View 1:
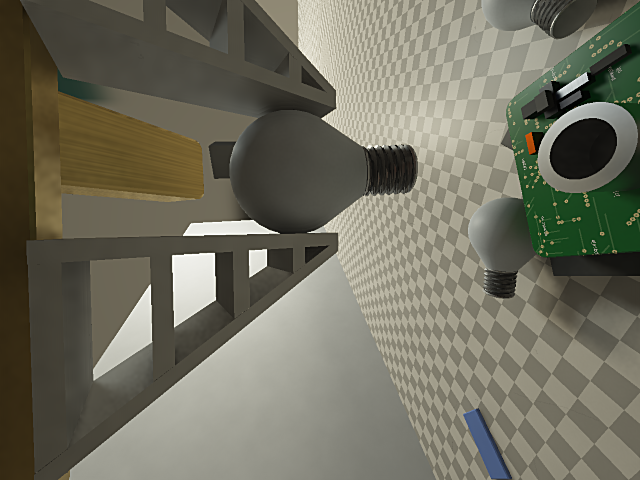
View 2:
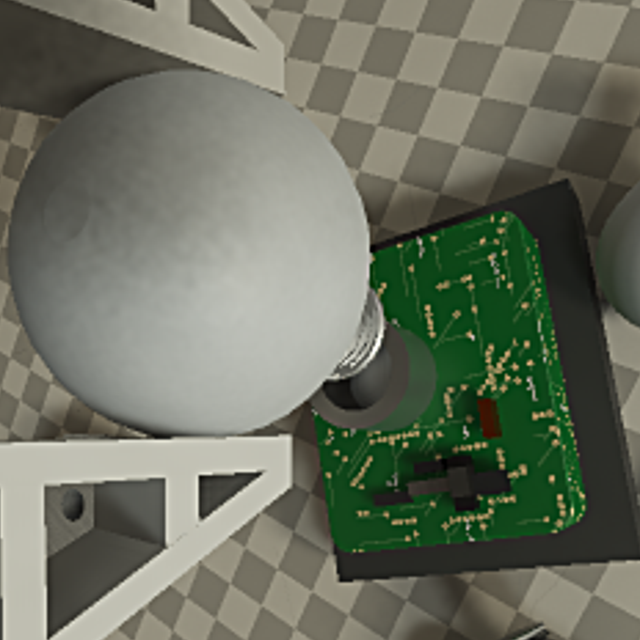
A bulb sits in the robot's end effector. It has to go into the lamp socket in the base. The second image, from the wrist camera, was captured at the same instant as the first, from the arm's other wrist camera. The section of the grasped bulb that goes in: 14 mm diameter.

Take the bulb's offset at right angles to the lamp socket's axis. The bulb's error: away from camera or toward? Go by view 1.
Away from the camera.
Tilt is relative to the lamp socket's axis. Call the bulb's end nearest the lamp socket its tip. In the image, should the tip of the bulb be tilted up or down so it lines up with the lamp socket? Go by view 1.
down
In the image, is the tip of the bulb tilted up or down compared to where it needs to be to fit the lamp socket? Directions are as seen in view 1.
up
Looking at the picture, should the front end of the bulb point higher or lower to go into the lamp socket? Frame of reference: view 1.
lower
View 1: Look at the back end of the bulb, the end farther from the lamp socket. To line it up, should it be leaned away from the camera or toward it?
Toward it
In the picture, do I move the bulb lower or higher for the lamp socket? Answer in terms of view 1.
Move it higher in the picture.
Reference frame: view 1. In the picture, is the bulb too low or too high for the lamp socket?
It's too low in the picture.
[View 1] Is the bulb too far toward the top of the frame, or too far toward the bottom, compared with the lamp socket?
Too far toward the bottom
